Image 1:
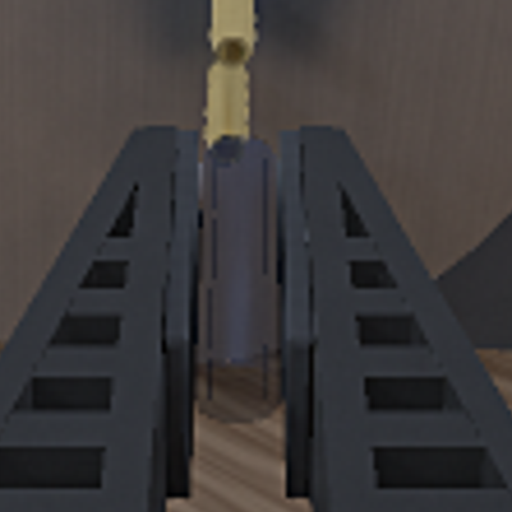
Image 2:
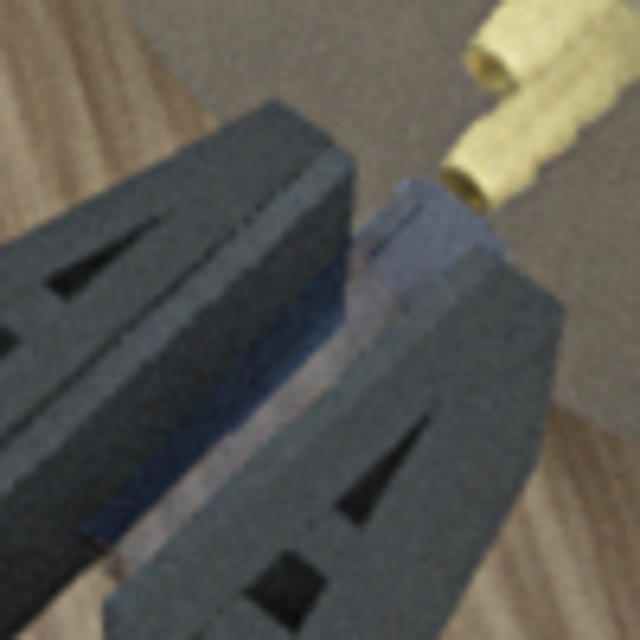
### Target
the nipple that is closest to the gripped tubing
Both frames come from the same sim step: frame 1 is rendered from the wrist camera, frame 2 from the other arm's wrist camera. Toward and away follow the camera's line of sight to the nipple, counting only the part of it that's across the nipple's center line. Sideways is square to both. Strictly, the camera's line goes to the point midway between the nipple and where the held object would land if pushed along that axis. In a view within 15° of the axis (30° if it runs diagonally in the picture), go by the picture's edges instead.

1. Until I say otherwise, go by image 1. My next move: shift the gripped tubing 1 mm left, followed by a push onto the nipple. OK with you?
No. Tilt the gripped tubing's tail end 11° to the near side, pivoting on its leading end. Then make that move, and slide it straight on.
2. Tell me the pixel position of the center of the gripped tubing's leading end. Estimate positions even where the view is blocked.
[240, 162]
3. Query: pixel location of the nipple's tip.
[226, 150]
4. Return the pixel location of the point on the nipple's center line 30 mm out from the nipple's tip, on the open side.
[223, 377]
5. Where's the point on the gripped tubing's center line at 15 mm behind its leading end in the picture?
[238, 291]
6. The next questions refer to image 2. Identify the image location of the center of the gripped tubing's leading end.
[462, 225]
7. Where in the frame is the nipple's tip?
[464, 189]
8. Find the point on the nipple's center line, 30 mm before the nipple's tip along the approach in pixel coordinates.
[65, 566]
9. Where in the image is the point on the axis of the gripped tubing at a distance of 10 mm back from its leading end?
[333, 364]
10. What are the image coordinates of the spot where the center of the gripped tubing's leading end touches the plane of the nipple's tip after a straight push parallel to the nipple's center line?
[482, 205]
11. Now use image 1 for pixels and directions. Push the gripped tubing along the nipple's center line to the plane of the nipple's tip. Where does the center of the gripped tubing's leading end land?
[240, 152]
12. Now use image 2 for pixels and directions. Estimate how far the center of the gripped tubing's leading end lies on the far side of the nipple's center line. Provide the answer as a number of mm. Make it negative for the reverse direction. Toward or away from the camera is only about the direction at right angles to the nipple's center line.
0
